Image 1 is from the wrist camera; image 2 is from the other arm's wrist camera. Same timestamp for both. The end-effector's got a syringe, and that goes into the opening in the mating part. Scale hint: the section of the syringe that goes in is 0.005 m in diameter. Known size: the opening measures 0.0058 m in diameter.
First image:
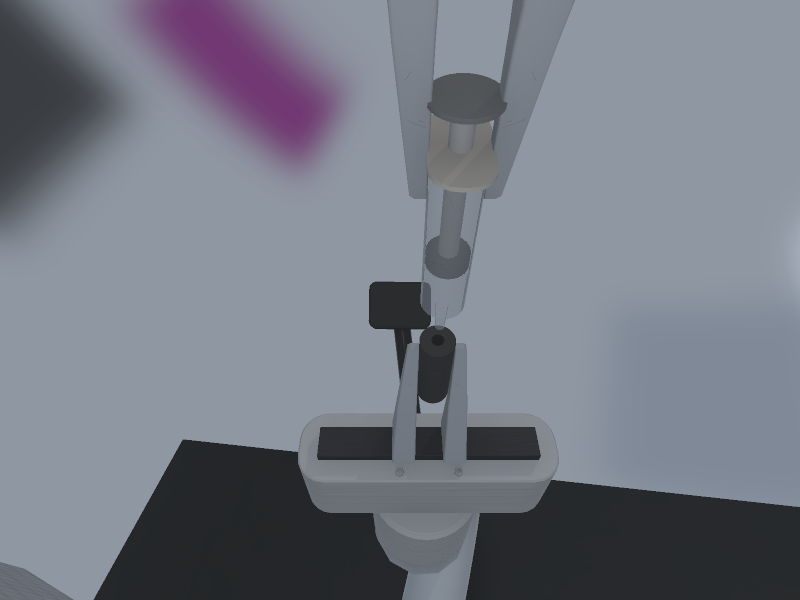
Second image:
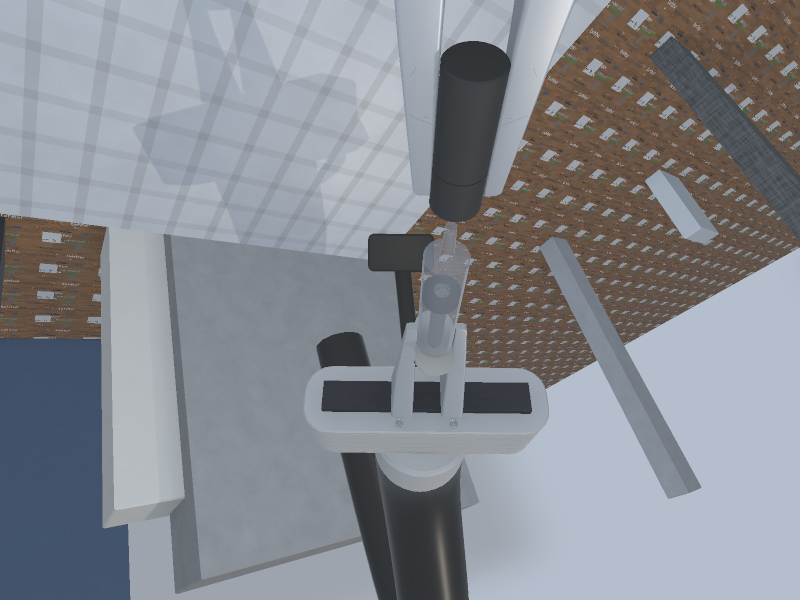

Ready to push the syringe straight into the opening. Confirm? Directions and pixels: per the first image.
Yes. It's lined up and straight, so guide it straight in.
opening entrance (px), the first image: x=437, y=340
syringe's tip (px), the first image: x=439, y=325
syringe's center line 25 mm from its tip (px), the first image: x=443, y=289
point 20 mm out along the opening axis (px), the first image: x=440, y=314
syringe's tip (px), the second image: x=451, y=225
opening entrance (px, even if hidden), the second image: x=454, y=202
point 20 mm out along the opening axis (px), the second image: x=449, y=241
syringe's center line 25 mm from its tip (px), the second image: x=445, y=268
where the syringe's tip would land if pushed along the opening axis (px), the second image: x=454, y=202
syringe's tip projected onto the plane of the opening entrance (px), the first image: x=437, y=340
